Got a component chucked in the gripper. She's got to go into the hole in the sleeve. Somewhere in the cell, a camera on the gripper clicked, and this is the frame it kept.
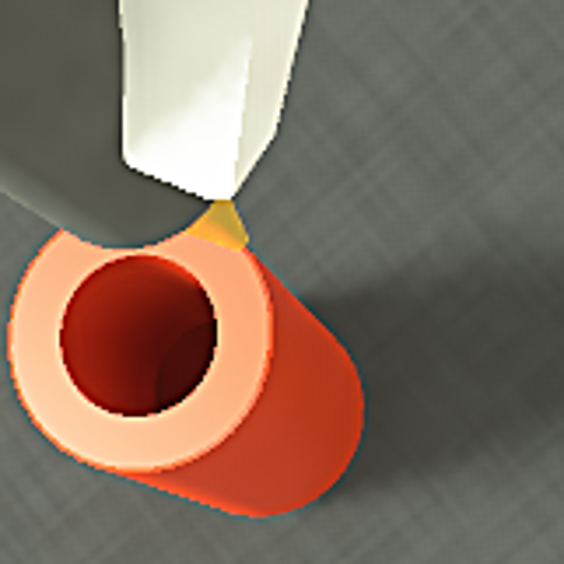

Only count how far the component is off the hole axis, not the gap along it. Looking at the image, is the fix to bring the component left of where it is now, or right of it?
The fix is to bring it left.
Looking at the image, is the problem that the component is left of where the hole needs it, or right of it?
It's right of it.
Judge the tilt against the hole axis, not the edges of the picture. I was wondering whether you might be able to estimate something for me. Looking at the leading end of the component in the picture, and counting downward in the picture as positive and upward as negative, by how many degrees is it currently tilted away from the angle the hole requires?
-2°
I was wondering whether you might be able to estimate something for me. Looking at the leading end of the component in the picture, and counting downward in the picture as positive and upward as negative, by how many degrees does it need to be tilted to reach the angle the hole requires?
+2°
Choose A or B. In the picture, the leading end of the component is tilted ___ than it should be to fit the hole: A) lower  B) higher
B
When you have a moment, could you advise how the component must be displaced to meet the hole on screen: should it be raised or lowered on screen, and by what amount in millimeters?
Lowered, 4.9 mm
